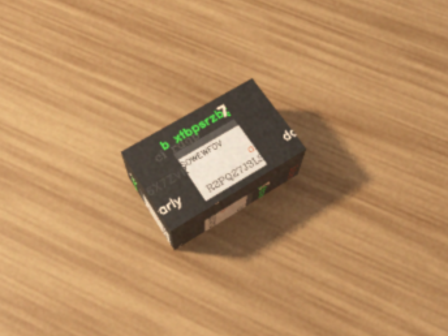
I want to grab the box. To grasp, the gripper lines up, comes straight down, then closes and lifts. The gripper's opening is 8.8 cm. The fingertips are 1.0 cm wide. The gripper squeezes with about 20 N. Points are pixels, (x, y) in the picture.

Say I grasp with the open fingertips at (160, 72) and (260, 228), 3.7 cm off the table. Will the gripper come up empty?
Yes.
